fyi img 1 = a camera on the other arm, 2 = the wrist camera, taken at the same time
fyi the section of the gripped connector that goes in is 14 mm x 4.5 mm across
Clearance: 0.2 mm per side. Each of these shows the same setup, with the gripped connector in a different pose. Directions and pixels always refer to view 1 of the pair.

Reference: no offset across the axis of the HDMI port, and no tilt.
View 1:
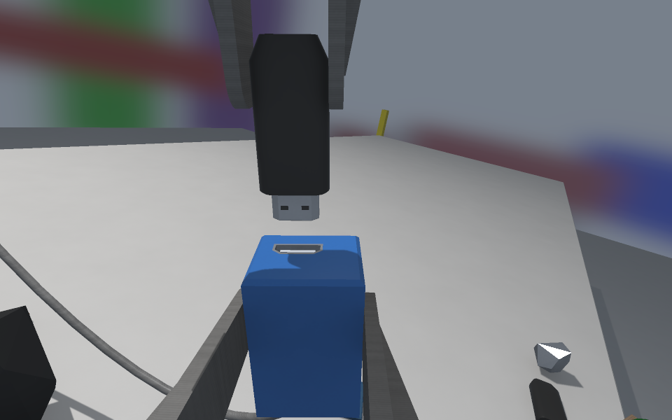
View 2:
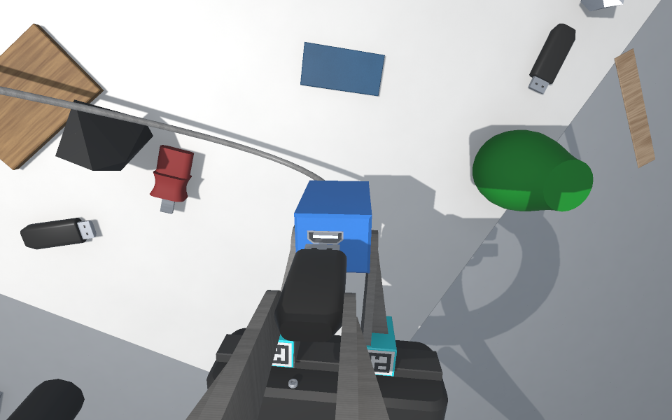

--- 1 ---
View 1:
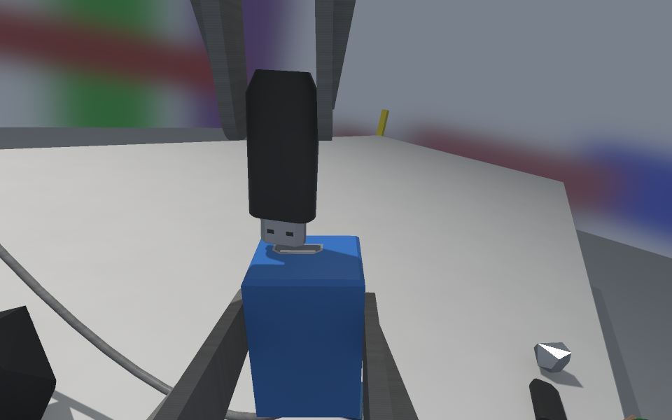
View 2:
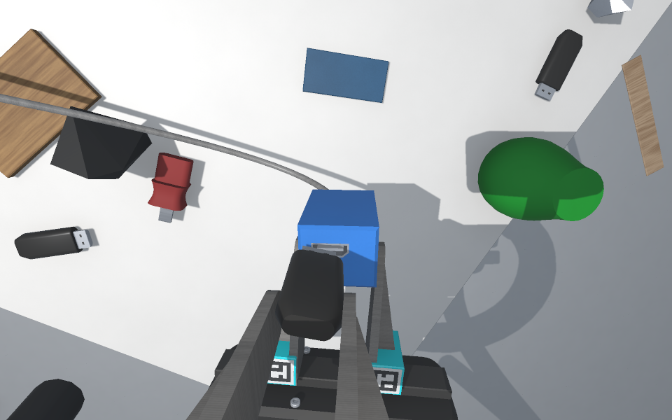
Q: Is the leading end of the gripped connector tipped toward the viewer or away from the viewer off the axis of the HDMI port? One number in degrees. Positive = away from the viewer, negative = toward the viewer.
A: -2.3
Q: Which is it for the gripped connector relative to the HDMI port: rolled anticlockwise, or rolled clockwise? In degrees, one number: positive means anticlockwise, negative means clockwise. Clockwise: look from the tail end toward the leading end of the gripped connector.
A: -11.7
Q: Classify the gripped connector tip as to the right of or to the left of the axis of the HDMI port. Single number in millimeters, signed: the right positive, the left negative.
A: -5
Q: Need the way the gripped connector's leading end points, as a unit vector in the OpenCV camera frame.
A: [-0.06, 0.94, 0.35]

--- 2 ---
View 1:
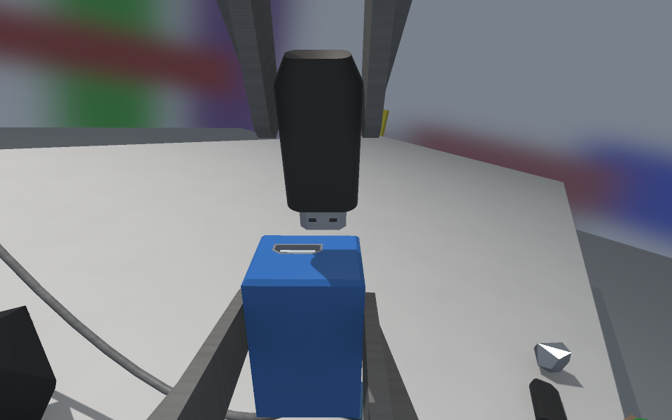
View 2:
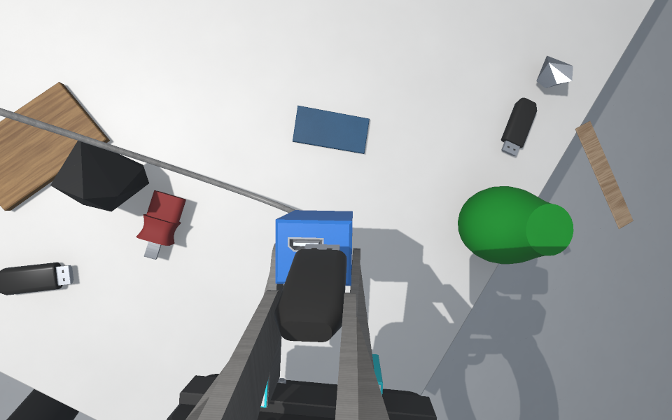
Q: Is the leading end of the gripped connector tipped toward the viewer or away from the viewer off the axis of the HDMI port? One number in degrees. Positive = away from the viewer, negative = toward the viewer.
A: 16.3
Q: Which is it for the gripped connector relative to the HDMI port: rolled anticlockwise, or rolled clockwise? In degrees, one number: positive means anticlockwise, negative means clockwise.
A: 0.0
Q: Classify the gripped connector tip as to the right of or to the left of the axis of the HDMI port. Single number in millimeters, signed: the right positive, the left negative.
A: 8
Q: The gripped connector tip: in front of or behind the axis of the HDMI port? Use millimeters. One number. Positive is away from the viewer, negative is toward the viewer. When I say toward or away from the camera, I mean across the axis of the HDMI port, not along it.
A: -1
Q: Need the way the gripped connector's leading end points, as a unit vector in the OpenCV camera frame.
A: [0.00, 0.77, 0.63]

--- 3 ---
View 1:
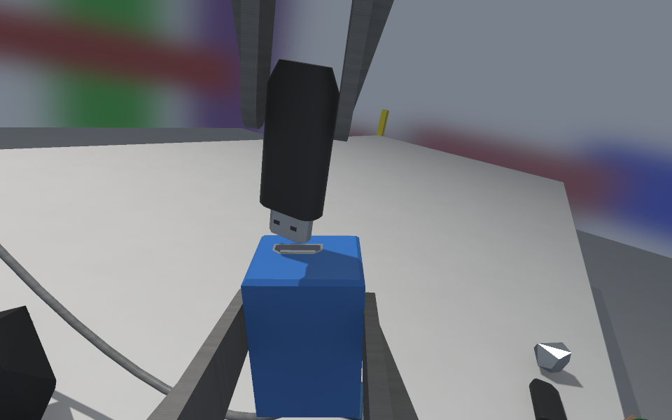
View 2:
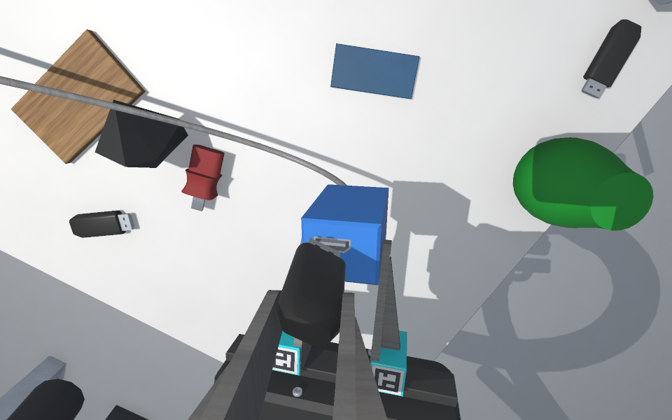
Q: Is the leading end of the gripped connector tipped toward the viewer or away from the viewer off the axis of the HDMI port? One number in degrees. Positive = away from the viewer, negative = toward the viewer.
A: 1.5
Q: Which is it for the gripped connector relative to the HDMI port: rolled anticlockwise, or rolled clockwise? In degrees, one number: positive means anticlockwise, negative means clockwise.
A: -27.8
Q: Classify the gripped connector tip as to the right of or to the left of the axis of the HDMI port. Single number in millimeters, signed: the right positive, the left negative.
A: -3
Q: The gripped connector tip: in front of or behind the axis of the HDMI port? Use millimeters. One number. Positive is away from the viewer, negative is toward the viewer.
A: 1
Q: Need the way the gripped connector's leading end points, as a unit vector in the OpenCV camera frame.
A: [-0.14, 0.91, 0.39]
